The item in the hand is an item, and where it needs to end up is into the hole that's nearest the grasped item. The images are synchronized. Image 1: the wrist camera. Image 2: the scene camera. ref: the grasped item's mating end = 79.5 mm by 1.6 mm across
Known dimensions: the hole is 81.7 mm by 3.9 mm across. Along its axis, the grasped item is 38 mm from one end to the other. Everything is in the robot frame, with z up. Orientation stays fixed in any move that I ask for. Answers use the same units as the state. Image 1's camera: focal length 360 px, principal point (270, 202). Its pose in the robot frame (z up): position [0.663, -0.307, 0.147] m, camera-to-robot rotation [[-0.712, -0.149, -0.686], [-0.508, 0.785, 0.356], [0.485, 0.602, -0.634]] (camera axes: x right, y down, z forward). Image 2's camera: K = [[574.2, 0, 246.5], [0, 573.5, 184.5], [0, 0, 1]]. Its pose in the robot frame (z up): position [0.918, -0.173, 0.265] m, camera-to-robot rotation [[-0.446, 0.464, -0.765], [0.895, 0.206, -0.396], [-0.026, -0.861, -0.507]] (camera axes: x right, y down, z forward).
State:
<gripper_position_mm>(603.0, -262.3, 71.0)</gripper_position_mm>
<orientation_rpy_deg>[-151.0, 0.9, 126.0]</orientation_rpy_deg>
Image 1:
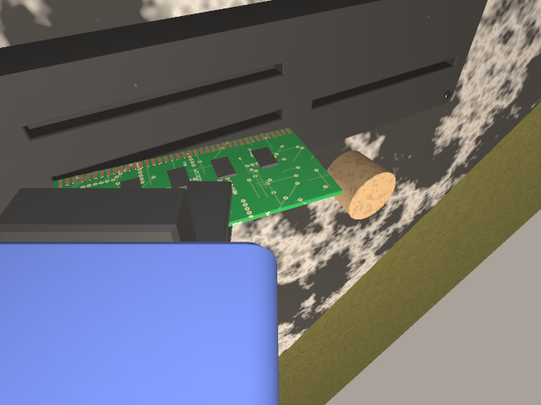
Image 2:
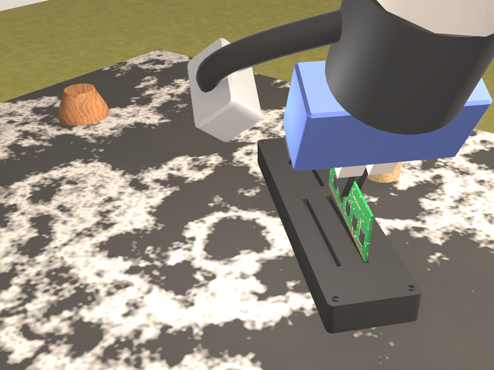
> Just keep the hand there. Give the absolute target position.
(603.0, -262.3, 71.0)
